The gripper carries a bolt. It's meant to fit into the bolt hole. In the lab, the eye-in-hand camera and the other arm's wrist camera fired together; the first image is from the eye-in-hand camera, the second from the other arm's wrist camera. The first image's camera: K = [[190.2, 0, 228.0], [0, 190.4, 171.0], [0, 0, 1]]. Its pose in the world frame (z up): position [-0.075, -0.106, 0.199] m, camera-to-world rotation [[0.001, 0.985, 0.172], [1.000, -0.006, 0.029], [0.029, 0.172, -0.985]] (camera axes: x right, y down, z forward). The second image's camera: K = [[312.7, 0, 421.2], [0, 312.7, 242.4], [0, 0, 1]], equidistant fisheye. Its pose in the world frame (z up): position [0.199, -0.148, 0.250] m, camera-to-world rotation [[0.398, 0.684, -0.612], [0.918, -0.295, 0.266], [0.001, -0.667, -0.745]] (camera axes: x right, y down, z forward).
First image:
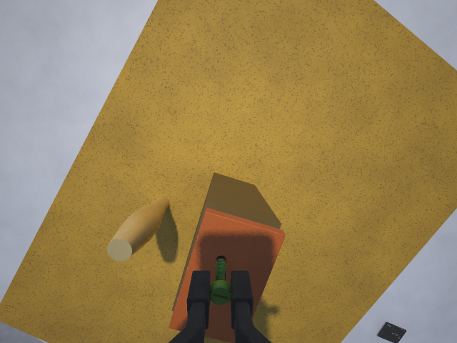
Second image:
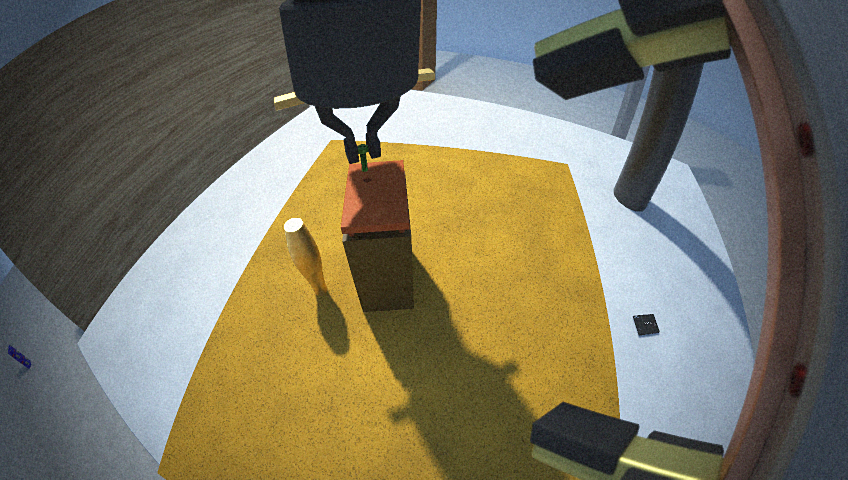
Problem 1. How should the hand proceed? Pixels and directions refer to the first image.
Shift the bolt 4 mm further from the camera. Then guide it straight in.
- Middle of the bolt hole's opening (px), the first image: [221, 260]
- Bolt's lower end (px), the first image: [220, 262]
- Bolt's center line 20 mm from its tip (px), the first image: [220, 292]
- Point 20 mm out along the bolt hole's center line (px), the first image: [220, 287]
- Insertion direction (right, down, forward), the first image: [-0.03, -0.17, 0.98]
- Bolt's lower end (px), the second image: [365, 170]
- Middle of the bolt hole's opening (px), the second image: [367, 179]
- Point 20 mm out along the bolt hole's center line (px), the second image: [364, 159]
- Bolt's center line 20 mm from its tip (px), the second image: [362, 149]
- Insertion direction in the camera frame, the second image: [0.00, 0.67, 0.74]
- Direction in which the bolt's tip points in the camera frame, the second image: [0.00, 0.67, 0.74]
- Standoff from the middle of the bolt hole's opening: 7 mm
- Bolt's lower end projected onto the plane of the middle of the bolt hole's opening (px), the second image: [366, 177]
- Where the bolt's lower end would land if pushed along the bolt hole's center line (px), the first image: [220, 254]
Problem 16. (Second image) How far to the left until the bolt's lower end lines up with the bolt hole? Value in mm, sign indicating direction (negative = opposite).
-1
